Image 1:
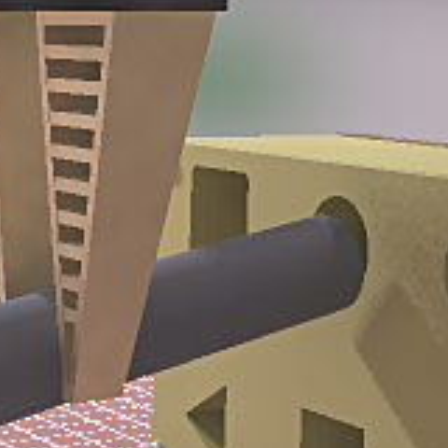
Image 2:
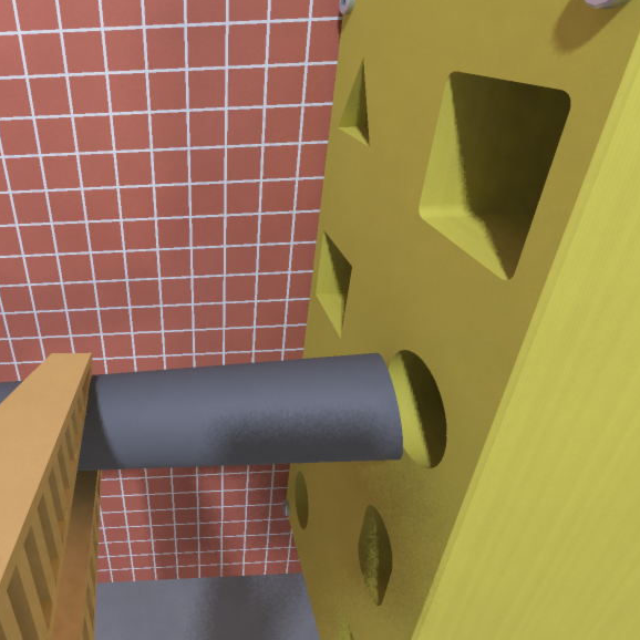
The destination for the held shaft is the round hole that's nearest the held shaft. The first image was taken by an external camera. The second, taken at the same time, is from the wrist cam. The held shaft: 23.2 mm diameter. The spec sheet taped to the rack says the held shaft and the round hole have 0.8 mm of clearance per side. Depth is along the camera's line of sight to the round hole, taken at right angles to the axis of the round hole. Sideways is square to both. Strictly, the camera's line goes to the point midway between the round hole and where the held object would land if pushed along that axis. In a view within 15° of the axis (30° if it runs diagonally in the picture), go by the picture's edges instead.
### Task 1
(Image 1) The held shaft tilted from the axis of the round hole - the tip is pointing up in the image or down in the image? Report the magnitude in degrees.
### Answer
Up, 9.8 degrees
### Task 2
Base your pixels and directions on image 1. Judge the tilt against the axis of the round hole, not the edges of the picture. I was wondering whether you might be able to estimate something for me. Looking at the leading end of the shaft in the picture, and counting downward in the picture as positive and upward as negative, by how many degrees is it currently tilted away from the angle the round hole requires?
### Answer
-9.8°
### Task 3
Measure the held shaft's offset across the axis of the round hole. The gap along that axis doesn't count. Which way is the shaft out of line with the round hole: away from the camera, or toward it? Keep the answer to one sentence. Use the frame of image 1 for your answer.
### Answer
It is out of line toward the camera.
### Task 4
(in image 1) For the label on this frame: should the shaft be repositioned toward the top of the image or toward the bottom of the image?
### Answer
Top
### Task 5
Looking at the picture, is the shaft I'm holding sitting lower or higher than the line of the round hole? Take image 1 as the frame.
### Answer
lower
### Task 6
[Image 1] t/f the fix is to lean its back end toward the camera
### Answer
false
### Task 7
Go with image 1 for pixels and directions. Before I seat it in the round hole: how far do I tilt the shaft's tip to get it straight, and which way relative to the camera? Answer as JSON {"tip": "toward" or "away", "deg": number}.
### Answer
{"tip": "toward", "deg": 8.7}
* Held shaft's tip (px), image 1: [328, 262]
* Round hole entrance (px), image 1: [337, 247]
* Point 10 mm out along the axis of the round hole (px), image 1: [303, 249]
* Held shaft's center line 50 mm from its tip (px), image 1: [166, 312]
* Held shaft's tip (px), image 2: [386, 404]
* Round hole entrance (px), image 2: [413, 406]
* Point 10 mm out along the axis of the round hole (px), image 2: [368, 408]
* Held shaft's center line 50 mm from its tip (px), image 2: [175, 416]
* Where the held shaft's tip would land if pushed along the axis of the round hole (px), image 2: [404, 403]
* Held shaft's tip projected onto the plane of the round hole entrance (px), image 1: [342, 261]
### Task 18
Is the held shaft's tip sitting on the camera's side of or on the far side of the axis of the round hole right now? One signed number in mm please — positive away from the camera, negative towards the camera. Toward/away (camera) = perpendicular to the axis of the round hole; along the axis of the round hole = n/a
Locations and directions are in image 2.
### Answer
3.7
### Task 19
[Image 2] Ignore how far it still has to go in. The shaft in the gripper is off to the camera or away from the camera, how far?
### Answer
Away from the camera, 3.7 mm.
